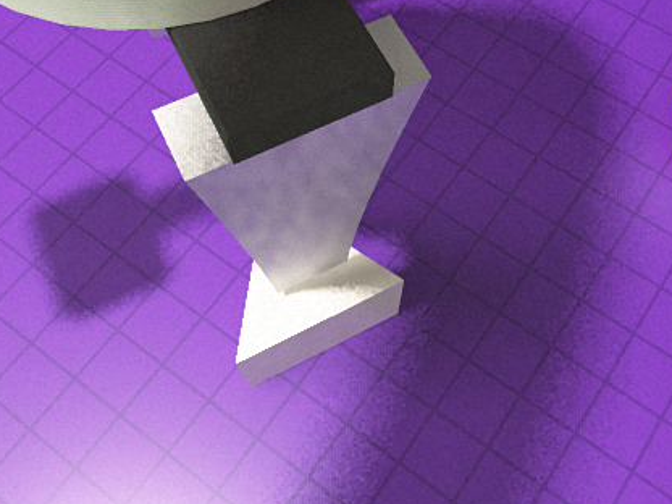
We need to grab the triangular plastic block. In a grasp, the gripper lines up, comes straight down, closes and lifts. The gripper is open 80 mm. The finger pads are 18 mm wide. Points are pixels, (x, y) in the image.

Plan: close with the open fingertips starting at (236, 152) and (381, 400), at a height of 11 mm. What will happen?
It's held firmly, and lifts cleanly.
